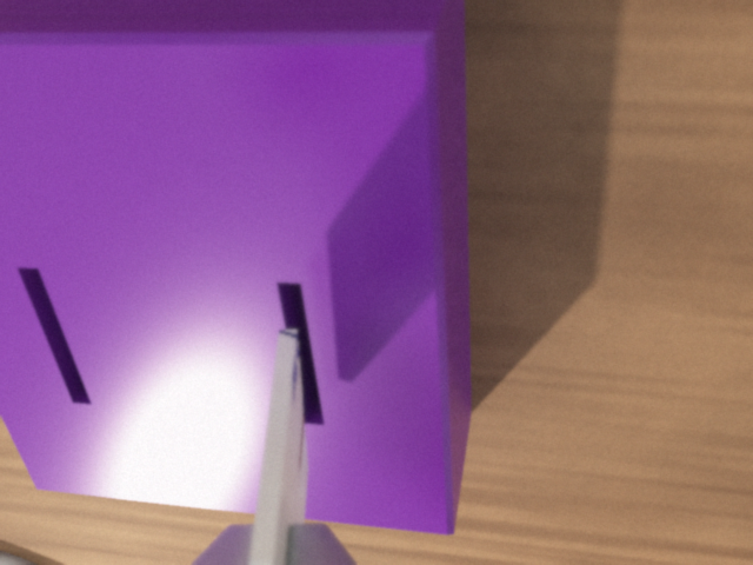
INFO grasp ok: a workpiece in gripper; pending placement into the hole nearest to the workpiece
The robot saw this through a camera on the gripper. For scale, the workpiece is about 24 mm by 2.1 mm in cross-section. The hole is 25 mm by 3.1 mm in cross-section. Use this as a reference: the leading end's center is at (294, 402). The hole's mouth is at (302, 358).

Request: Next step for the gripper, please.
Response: Tilt the workpiece's tail end 10° left and 5° away from the camera, pivoting on its leading end. Roll it 4° counterclockwise, as seen from its tail end. Shift the workpiece 1.1 mm left and 0.7 mm toward the camera. Then guide it straight in.
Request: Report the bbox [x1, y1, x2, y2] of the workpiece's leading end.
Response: [279, 328, 308, 467]
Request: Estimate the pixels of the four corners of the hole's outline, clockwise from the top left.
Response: (276, 282), (300, 283), (324, 425), (303, 423)
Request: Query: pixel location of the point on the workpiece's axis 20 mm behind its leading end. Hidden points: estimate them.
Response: (281, 536)
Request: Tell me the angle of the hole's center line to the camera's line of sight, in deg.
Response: 46°
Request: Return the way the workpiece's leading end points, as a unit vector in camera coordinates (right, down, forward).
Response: [-0.01, -0.60, 0.80]
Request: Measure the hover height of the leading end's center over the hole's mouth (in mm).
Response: 7.0 mm
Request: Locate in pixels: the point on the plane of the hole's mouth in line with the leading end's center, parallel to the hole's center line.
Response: (308, 364)
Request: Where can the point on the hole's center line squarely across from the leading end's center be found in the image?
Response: (287, 396)
